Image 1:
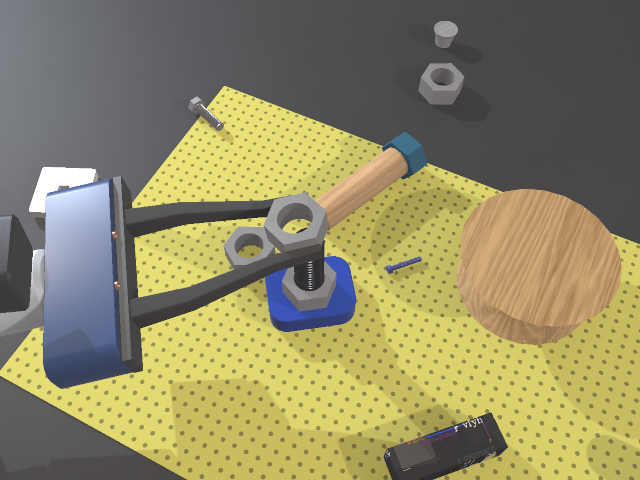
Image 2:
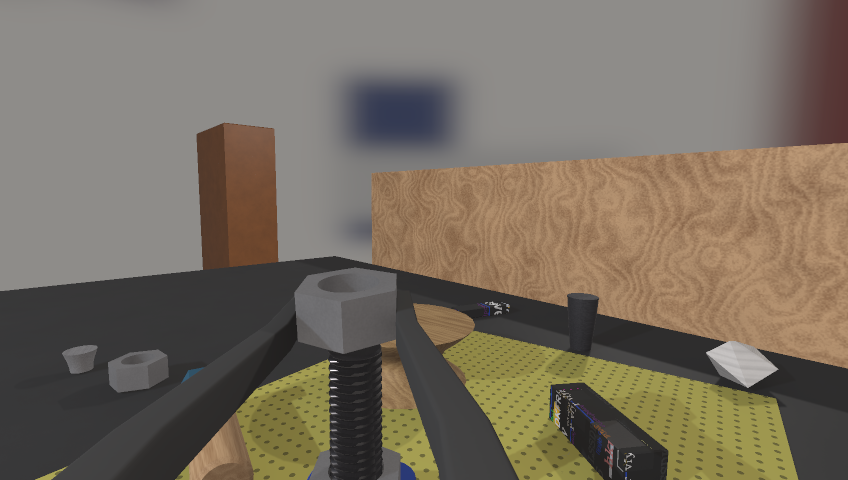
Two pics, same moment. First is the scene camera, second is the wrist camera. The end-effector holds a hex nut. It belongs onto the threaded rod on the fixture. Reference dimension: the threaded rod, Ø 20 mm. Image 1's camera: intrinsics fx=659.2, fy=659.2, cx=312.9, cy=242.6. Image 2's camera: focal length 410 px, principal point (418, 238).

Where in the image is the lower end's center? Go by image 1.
(298, 233)

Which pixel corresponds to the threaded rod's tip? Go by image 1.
(308, 240)

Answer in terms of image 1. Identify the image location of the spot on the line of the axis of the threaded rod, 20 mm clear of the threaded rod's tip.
(308, 222)

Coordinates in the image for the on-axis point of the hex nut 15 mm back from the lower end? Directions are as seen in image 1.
(295, 219)

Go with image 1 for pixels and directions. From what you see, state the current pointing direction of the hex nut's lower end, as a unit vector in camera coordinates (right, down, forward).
[0.11, 0.51, 0.85]

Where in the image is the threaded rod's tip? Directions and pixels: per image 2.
(355, 346)

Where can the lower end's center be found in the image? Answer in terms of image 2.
(351, 329)

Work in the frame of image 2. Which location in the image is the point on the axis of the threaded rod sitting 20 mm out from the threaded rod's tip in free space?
(354, 293)

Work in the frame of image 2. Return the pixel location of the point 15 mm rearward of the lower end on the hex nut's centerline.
(349, 288)

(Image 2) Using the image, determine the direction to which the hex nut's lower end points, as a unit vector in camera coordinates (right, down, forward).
[0.01, 0.98, 0.21]

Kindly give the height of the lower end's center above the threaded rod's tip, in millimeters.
8.6 mm

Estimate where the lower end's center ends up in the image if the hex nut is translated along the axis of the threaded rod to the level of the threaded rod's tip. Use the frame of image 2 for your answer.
(351, 352)

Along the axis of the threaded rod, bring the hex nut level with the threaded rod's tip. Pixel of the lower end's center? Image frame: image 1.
(298, 241)

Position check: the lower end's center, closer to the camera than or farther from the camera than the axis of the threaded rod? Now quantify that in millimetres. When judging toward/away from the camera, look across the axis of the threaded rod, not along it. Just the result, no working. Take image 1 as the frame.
Closer, 0.2 mm

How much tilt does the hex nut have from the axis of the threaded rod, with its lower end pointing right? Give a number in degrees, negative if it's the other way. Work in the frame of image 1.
6

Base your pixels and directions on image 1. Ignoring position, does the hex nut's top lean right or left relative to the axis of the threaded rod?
Left

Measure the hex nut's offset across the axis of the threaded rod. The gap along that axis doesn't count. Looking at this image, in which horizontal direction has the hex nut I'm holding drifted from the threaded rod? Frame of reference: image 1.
To the left.

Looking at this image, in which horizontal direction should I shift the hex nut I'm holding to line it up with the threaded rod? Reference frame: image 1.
To the right.
